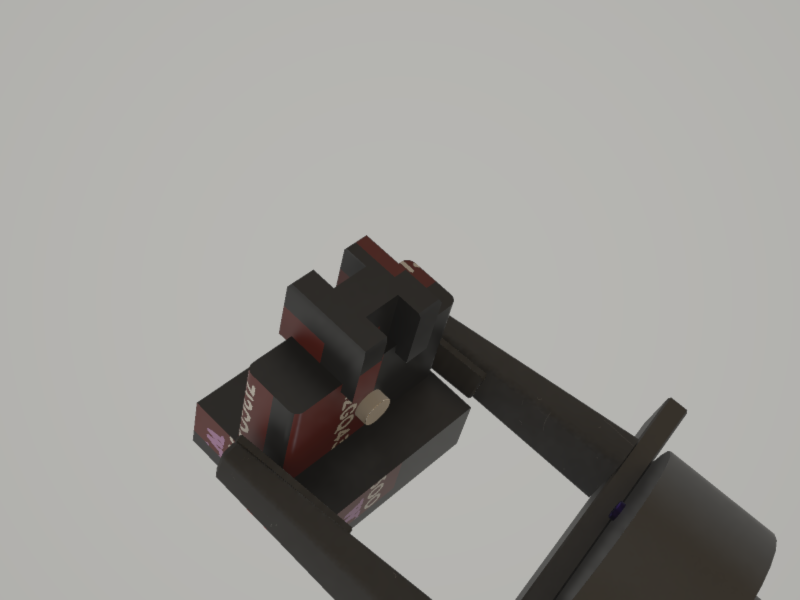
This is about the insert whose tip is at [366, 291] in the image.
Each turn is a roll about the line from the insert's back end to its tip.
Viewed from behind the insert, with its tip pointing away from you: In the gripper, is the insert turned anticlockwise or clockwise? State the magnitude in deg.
9 deg anticlockwise
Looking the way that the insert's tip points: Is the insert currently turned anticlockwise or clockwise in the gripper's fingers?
Anticlockwise
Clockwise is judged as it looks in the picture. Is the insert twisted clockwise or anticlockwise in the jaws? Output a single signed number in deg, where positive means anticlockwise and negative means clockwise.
-9
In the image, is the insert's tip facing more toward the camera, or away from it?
Toward
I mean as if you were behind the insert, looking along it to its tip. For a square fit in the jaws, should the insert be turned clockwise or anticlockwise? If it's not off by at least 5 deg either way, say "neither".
Clockwise
